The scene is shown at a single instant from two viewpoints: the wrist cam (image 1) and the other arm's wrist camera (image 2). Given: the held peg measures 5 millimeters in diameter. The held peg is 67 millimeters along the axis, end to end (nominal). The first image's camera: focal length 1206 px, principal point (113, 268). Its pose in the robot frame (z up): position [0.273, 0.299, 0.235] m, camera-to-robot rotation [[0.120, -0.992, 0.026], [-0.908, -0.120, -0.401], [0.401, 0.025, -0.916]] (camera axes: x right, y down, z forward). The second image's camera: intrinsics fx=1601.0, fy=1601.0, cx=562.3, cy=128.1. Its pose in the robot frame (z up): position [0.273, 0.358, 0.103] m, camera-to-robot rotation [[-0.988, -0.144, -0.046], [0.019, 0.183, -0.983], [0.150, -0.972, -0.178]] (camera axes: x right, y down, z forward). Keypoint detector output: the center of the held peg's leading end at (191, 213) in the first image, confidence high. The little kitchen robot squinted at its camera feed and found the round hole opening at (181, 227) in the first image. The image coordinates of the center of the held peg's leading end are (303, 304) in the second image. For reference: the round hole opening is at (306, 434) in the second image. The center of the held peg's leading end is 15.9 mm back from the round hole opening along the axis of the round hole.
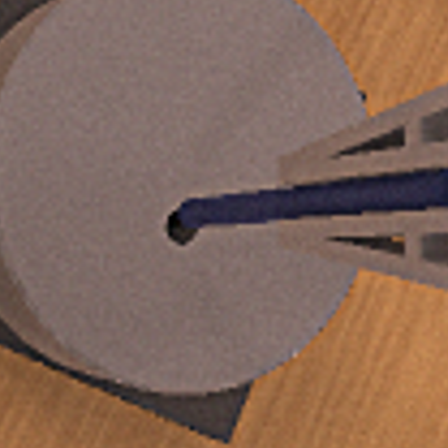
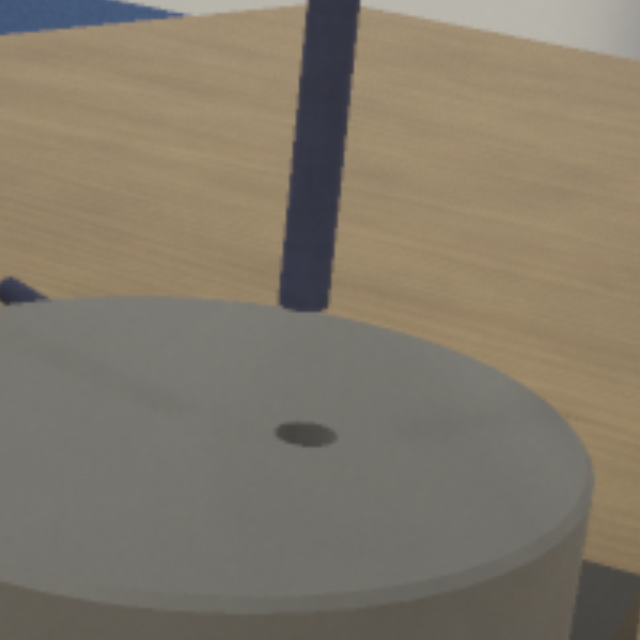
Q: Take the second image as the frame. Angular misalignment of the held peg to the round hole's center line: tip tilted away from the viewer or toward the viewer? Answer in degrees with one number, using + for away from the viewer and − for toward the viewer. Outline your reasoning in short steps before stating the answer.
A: If it were straight, the held peg would be seen about 72° from end-on
It's seen about 71° from end-on
Its tail end leans 72 - 71 = 1° toward the viewer, so its tip points away from the viewer
Answer: 1

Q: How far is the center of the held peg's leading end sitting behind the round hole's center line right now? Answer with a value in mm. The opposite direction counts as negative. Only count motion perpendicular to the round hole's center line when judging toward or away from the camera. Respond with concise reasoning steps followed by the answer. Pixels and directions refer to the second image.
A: The second image: tip at (303, 304), round hole at (306, 434)
The first image: tip at (191, 213), round hole at (181, 227)
Let g be the gap along the axis, d the offset away from the second image's camera, and s the offset to the right in the second image
s ≈ -2.0 mm
In the second image it looks 12.4 mm out along the axis: 0.93 g + 0.38 d = 12.4
In the first image it looks 1.7 mm out along the axis: 0.45 g + 0.89 d - 0.05 s = 1.7
Solving: g = 15.9 mm, d = -6.2 mm
Answer: -6.2

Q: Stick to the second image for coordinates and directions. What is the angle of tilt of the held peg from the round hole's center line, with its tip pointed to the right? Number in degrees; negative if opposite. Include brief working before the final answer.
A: Tip at (303, 304)
20 mm back along its center line: (323, 104)
If it were straight, that would be at (328, 104)
The difference has a component of 5.1 px to the left
At about 10.59 px/mm, that's 5.1 / 10.59 = 0.5 mm
Its tail end leans asin(0.5 / 20) = 1° that way, so its tip points to the right
Answer: 1

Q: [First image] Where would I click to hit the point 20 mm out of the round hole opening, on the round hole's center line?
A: (236, 226)

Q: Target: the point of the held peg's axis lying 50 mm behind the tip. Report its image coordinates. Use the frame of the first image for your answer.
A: (364, 197)

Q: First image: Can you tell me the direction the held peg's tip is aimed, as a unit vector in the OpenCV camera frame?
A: [-0.39, 0.00, 0.92]

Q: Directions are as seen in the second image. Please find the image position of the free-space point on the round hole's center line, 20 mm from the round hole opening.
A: (330, 249)

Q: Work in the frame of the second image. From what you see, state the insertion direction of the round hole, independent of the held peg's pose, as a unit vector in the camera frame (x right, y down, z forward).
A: [-0.15, 0.97, 0.18]

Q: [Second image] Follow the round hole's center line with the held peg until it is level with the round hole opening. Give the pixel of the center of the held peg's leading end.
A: (283, 456)

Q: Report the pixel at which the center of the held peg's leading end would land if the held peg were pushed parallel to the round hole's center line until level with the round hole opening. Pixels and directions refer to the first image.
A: (151, 214)

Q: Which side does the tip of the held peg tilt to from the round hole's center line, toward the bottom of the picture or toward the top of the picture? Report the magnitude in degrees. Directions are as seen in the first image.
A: down, 1 degree
